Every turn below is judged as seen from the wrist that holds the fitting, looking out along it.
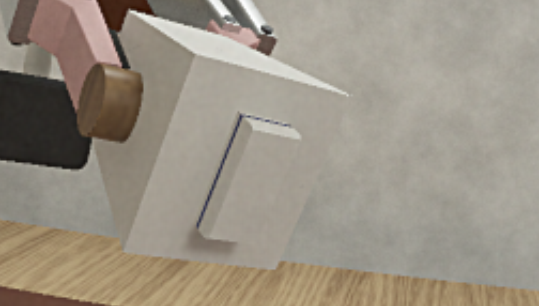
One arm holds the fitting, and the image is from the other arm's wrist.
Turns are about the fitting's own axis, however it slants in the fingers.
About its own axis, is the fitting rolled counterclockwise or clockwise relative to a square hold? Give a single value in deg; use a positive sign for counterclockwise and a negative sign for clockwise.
2
